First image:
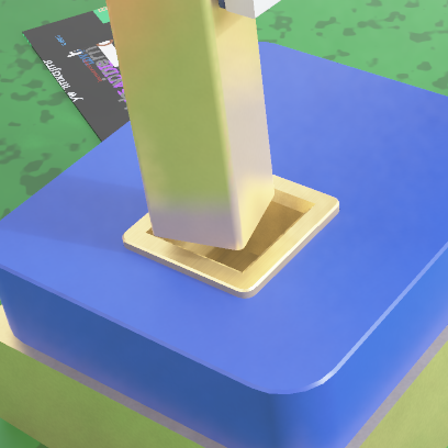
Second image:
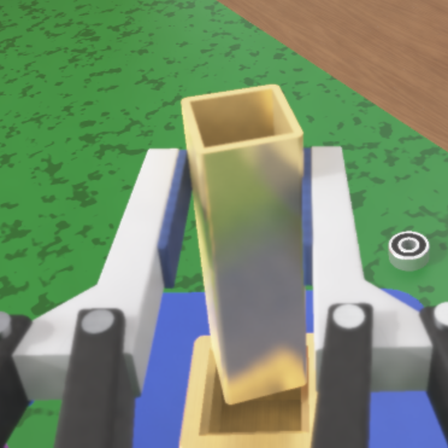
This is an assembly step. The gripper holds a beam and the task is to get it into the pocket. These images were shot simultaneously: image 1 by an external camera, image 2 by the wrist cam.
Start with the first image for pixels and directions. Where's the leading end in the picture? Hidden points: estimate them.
(214, 212)
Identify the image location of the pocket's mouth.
(231, 218)
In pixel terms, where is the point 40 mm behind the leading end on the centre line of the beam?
(188, 41)
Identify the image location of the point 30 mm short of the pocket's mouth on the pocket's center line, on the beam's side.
(213, 97)
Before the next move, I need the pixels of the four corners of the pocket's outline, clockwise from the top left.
(158, 230), (221, 175), (303, 206), (241, 265)
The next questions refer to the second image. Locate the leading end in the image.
(258, 362)
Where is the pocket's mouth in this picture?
(256, 387)
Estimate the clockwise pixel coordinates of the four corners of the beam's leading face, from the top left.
(210, 341), (287, 322), (308, 384), (226, 405)
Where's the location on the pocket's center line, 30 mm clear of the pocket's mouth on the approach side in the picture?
(250, 302)
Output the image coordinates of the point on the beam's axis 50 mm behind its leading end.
(246, 204)
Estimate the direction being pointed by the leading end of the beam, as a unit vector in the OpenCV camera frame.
[0.00, 0.82, 0.57]
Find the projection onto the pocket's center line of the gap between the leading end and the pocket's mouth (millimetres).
4 mm
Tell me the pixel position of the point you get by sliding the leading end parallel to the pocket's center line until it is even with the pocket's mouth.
(259, 373)
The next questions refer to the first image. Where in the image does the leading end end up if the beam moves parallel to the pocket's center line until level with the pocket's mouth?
(217, 228)
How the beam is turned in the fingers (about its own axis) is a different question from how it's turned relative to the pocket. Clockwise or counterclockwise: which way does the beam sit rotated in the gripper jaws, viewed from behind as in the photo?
Counterclockwise
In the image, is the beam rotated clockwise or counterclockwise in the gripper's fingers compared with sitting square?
counterclockwise
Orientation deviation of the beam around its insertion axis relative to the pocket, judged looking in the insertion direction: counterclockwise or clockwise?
counterclockwise
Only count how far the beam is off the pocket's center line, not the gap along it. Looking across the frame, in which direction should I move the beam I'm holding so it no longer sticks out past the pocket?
To the right.
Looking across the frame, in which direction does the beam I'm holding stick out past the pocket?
To the left.
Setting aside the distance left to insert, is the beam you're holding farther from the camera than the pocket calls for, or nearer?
Nearer
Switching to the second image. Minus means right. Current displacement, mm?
-1 mm
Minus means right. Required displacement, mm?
1 mm
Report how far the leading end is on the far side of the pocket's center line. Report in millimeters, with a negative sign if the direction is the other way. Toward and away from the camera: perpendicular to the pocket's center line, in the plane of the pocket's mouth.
4
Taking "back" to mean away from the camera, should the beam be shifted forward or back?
forward
